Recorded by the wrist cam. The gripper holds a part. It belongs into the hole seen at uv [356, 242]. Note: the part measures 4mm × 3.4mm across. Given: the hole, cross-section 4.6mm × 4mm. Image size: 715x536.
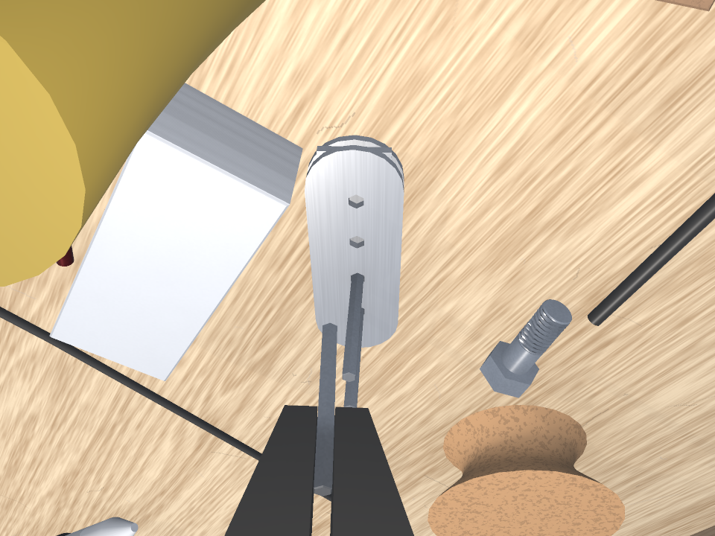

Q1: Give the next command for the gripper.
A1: Swing the part's tail end 3 degrees left, pivoting on its tip. Twist it 4 degrees counterclockwise, as seen from its tail end. Shift the part 4.5 mm right and 2.7 mm to the far side. Then push it straight in.
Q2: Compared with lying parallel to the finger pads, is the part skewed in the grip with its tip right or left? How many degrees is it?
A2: 0 degrees
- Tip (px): (329, 327)
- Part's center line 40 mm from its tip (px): (323, 486)
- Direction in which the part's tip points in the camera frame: [0.00, -0.68, 0.74]
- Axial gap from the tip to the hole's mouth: 35.1 mm
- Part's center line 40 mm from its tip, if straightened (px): (310, 486)
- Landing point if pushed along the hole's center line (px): (341, 233)
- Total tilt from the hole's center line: 3 degrees
